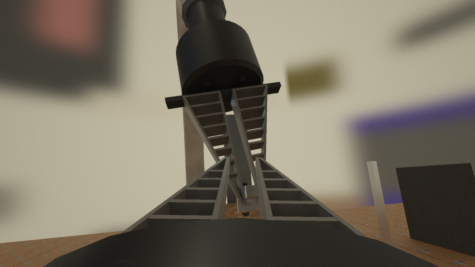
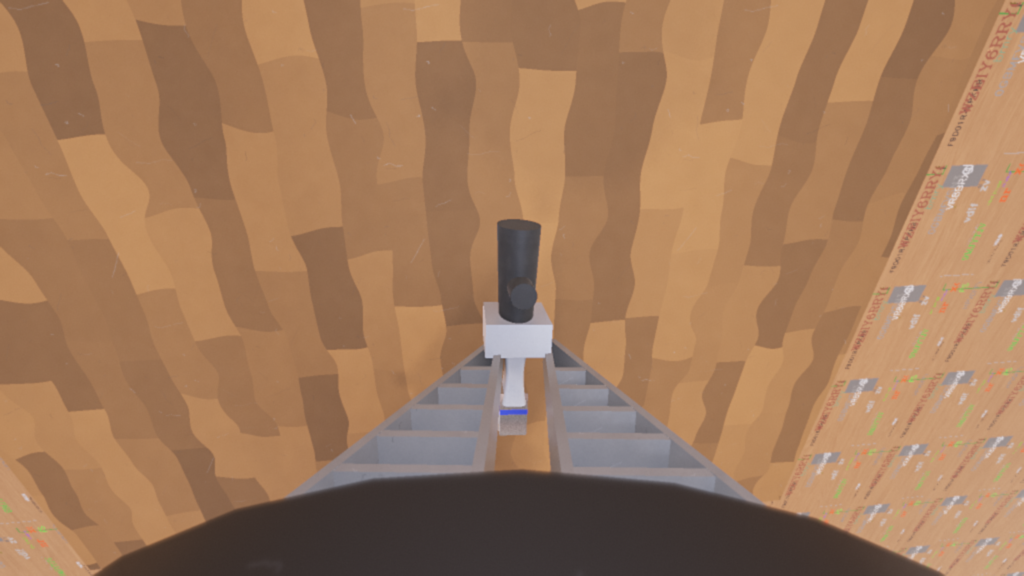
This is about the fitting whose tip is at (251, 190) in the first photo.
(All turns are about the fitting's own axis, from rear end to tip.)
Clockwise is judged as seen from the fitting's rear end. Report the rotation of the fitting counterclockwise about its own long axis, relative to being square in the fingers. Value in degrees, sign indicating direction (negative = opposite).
7

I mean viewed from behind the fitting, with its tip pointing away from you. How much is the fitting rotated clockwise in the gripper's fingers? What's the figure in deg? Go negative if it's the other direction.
-7

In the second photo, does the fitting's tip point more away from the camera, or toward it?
away

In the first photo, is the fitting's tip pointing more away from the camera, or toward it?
toward
